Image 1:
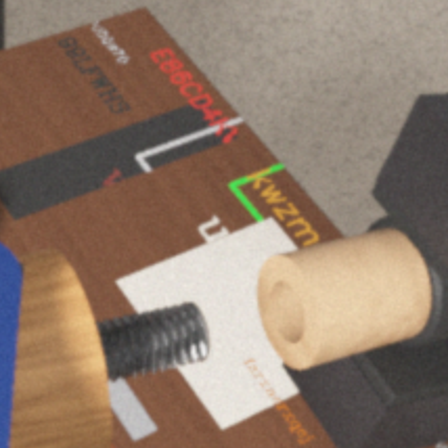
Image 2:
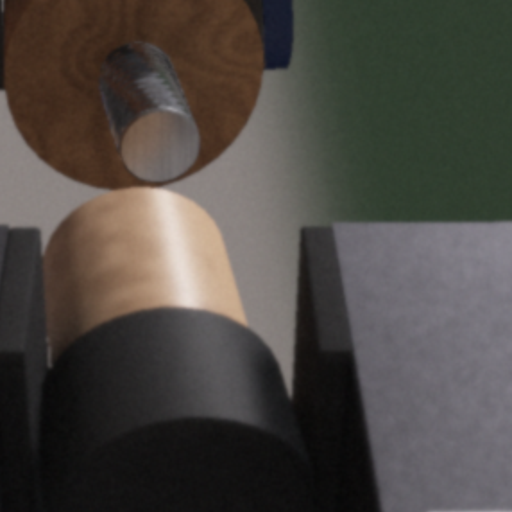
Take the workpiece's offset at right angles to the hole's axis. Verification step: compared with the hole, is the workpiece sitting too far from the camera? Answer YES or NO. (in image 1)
NO
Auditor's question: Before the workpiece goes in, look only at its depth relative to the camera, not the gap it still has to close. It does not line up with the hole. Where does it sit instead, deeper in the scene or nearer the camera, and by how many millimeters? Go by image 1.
Nearer the camera, 4.7 mm
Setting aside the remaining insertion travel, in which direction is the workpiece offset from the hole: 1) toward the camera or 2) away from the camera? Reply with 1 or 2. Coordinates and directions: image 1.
1
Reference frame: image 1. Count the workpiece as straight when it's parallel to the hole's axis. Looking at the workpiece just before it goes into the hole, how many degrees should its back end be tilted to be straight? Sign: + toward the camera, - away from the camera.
+3.5°
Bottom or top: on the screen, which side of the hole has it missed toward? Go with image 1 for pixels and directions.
top
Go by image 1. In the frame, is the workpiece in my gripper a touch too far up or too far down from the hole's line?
up
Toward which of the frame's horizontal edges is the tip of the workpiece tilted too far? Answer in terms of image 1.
Toward the bottom edge
